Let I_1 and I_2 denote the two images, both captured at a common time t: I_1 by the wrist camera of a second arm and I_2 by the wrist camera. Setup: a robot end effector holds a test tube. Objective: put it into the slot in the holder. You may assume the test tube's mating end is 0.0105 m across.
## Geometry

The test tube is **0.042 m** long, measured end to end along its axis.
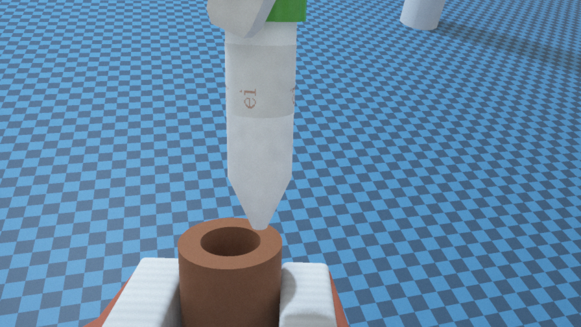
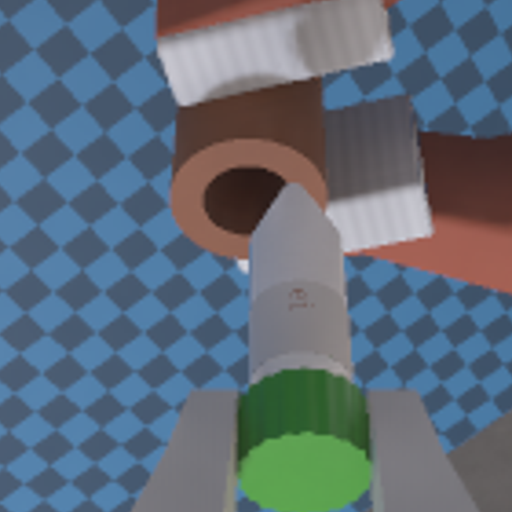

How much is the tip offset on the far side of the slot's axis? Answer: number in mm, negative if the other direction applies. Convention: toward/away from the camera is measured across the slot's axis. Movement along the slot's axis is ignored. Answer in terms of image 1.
-7.7
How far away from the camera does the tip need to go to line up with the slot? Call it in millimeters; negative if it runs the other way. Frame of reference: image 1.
+7.7
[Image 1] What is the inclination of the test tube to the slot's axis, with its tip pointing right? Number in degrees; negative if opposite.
+1
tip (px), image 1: [259, 226]
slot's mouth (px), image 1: [230, 240]
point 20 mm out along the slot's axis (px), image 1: [230, 139]
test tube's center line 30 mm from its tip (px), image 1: [260, 45]
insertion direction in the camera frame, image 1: [-0.04, 0.94, 0.32]
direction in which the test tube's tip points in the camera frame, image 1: [-0.03, 0.94, 0.34]
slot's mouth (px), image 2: [248, 201]
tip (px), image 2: [293, 191]
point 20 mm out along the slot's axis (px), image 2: [246, 315]
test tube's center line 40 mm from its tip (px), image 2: [304, 463]
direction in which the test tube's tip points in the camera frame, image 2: [0.01, -0.73, 0.69]
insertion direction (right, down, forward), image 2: [0.03, -0.72, 0.69]
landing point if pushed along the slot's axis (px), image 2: [292, 154]
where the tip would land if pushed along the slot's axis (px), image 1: [258, 261]
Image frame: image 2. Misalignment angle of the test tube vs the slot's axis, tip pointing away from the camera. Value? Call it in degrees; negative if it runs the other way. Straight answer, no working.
0
